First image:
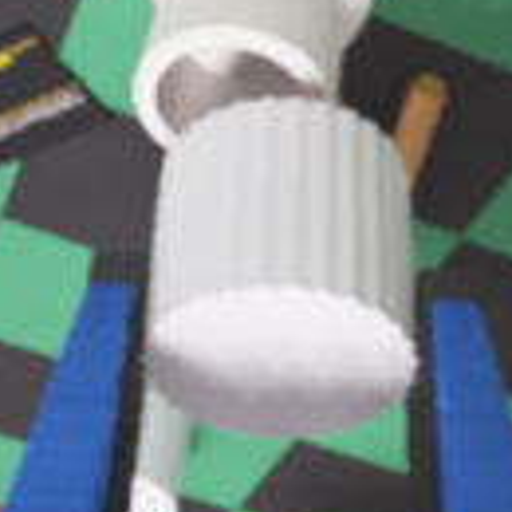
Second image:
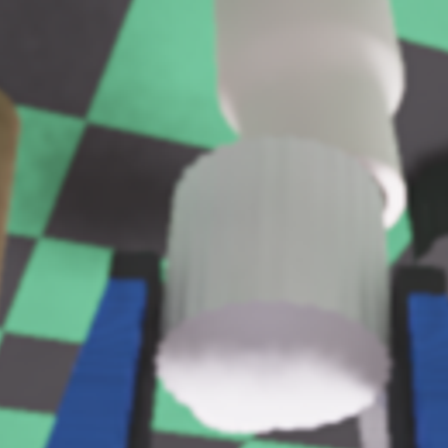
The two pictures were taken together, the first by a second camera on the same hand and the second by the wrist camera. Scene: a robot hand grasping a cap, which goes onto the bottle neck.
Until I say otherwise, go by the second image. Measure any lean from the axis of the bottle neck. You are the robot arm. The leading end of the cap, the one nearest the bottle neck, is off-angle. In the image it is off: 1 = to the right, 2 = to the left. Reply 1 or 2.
1
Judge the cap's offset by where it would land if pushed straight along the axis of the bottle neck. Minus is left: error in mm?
-6 mm
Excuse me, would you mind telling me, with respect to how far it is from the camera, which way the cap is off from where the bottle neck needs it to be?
Too near the camera
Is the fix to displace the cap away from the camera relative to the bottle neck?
Yes
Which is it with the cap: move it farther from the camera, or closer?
Move it farther from the camera, 7 mm.
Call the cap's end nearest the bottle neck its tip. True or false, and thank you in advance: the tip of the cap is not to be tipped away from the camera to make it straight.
True
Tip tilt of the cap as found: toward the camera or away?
As found, the tip is tilted 3° away from the camera.
